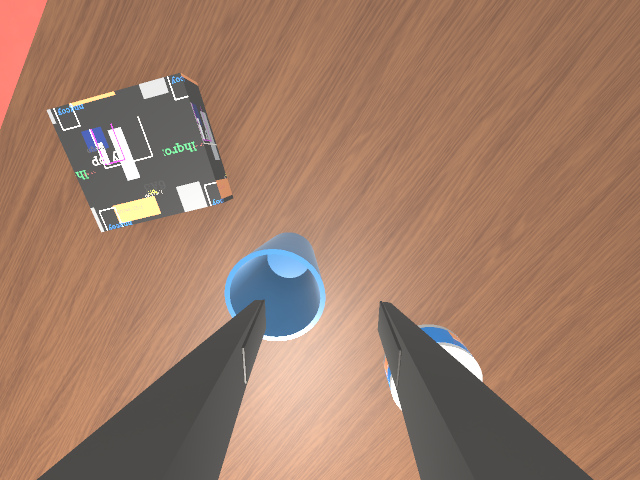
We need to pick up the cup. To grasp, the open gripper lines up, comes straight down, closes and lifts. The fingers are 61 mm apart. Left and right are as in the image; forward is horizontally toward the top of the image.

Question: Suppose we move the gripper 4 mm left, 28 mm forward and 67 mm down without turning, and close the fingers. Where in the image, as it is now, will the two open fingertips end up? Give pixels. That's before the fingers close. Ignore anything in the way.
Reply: (275, 233) and (358, 234)

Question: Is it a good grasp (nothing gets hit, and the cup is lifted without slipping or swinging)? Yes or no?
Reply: No
